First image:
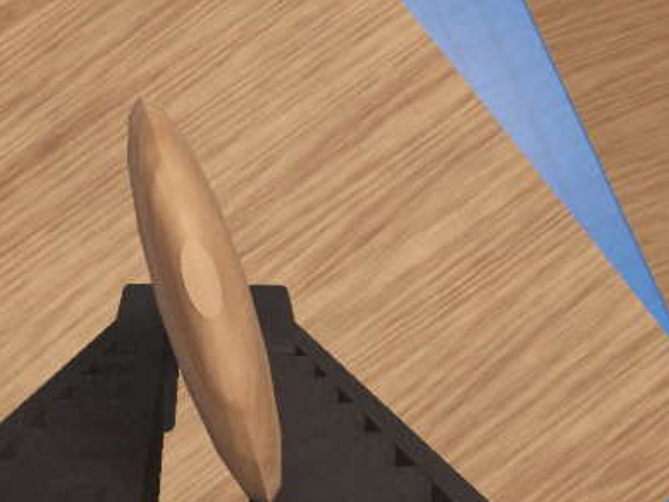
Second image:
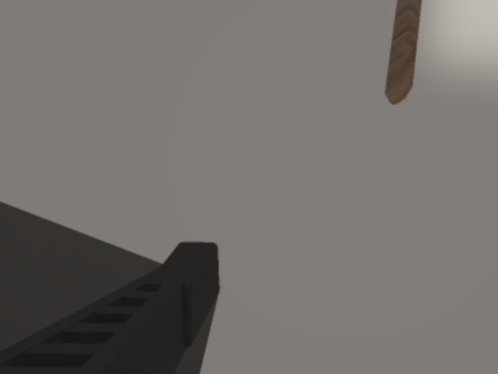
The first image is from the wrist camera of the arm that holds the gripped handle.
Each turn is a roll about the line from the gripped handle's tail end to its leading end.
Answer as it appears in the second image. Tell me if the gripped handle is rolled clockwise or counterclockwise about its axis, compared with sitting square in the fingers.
clockwise
